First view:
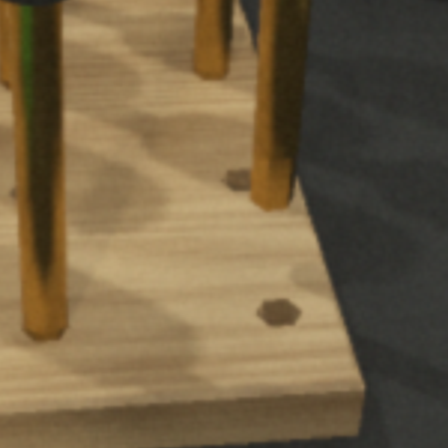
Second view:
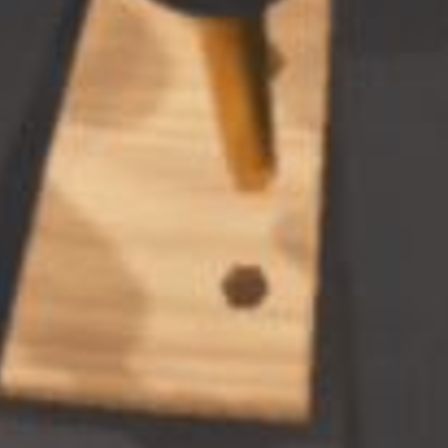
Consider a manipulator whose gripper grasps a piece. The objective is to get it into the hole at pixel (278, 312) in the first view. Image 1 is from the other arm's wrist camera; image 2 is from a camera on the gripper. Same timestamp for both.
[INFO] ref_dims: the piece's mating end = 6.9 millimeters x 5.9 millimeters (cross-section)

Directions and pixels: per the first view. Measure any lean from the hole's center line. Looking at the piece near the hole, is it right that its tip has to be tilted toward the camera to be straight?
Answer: Yes

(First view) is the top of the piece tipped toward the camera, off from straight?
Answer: yes

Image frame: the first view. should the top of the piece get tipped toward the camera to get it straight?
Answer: no

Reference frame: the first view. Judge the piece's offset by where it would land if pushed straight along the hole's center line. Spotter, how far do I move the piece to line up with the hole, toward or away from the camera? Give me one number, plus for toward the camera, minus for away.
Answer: +12.7 mm

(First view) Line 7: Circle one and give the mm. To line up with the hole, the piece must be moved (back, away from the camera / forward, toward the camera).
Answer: Forward, toward the camera, 12.7 mm

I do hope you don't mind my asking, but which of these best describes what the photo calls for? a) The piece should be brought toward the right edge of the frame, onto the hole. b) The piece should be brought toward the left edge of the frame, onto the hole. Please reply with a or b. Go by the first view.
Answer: a

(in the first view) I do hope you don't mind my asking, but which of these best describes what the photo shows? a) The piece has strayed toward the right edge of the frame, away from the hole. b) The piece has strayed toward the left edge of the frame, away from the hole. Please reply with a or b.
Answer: b
